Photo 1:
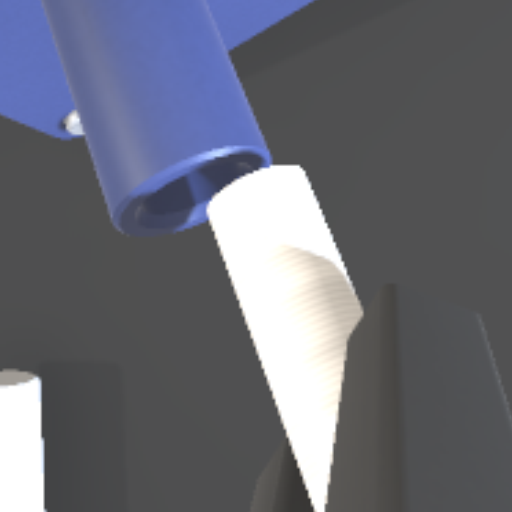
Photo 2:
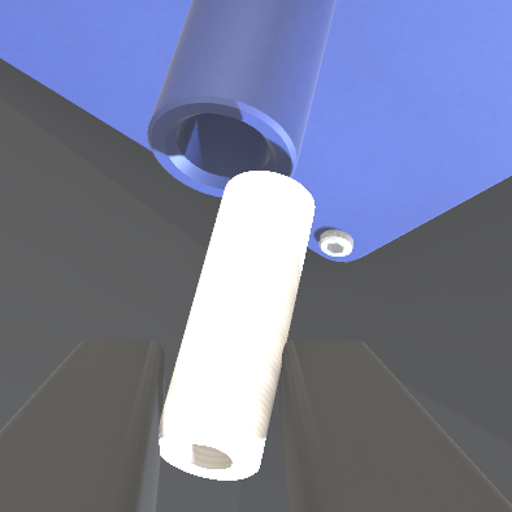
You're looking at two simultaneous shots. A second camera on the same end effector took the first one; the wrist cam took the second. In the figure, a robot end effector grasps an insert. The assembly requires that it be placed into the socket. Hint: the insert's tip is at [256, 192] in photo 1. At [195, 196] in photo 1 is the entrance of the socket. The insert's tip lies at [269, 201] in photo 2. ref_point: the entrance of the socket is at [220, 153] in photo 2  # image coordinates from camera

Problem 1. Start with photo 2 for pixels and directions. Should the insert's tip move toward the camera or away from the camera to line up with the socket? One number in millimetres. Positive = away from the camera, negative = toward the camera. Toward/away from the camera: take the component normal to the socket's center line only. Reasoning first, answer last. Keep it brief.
Photo 2: tip at [269, 201], socket at [220, 153]
Photo 1: tip at [256, 192], socket at [195, 196]
Let g be the gap along the axis, d the offset away from photo 2's camera, and s the offset to the right in photo 2
s ≈ 5.0 mm
In photo 2 it looks 2.7 mm out along the axis: 0.78 g + 0.62 d - 0.02 s = 2.7
In photo 1 it looks 4.2 mm across the axis (right is positive): 0.72 d + 0.69 s = 4.2
Solving: g = 2.8 mm, d = 1.0 mm
Final answer: -1.0
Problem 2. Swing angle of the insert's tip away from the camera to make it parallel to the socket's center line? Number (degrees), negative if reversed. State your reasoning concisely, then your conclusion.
If it were straight, the insert would be seen about 53° from end-on
It's seen about 52° from end-on
Its rear end leans 53 - 52 = 1° toward the camera, so its tip points away from the camera
Final answer: -1
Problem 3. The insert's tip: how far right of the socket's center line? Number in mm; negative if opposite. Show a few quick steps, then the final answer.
Tip at [269, 201], socket at [220, 153]
Gap along the axis ≈ 2.7 mm
Pushed straight in, it lands at [275, 176]
Its miss has a component of 59.0 px right
Scale that way ≈ 11.85 px/mm
Offset = 59.0 / 11.85 = 5.0 mm
Final answer: 5.0
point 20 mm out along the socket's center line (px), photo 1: [293, 459]
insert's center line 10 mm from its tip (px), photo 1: [306, 319]
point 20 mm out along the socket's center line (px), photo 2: [160, 358]
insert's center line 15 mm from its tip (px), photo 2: [231, 354]
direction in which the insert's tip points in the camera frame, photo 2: [0.22, -0.80, 0.56]
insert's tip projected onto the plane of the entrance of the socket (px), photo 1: [243, 160]
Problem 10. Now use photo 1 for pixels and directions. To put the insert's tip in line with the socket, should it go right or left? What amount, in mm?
4.3 mm left
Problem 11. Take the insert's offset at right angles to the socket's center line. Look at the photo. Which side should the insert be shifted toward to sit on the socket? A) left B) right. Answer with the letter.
A
